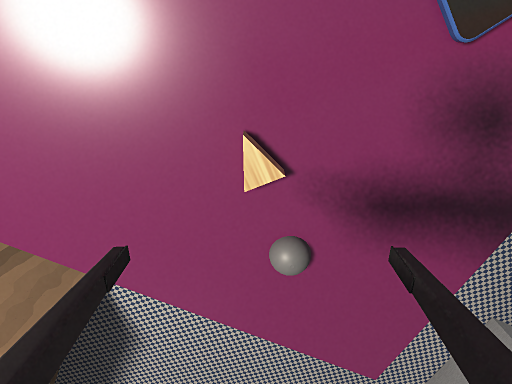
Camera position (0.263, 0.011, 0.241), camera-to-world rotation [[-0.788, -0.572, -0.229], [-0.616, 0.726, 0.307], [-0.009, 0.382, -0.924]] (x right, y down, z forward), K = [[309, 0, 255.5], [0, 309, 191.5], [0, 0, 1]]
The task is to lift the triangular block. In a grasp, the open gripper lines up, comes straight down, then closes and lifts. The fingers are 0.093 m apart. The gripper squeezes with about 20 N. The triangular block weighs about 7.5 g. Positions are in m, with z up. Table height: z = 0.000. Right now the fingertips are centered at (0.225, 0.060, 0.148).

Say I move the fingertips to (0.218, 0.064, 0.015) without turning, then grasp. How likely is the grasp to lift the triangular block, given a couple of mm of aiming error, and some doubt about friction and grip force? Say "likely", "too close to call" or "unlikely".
too close to call

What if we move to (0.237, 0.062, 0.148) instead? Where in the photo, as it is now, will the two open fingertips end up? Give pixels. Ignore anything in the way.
(94, 238) and (359, 239)
